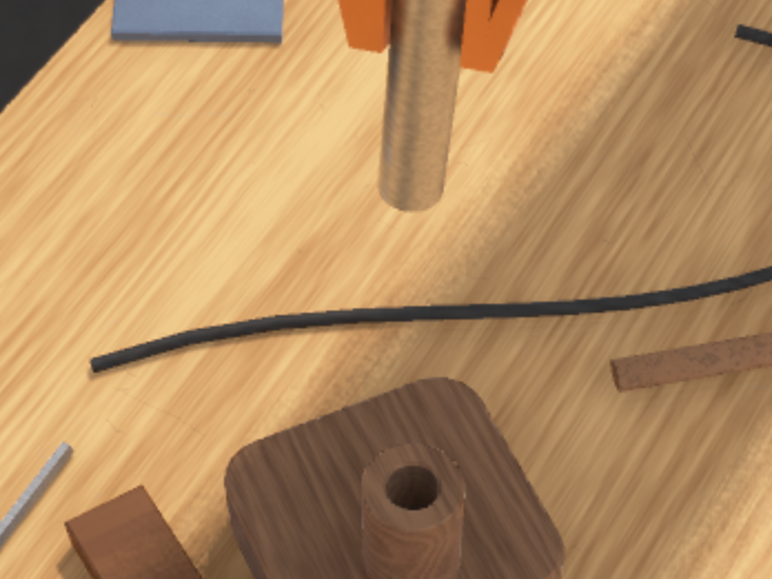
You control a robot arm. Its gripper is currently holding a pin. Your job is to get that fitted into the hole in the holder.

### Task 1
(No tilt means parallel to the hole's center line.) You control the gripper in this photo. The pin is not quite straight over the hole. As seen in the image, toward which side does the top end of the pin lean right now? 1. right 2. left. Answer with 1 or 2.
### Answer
1
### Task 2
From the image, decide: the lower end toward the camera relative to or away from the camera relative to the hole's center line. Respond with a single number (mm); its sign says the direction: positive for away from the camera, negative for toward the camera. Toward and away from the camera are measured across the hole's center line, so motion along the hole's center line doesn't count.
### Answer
-4.5
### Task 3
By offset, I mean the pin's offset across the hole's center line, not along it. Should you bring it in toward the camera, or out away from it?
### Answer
Out away from it
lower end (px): [410, 186]
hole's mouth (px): [412, 486]
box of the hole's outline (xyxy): [386, 463, 439, 508]
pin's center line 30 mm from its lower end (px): [427, 30]
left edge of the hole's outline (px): [386, 485]
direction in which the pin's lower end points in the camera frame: [-0.11, 0.43, 0.90]
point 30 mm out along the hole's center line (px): [413, 395]
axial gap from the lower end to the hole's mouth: 88.7 mm
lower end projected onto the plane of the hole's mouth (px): [409, 505]
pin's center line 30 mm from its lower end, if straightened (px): [411, 27]
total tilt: 4 degrees
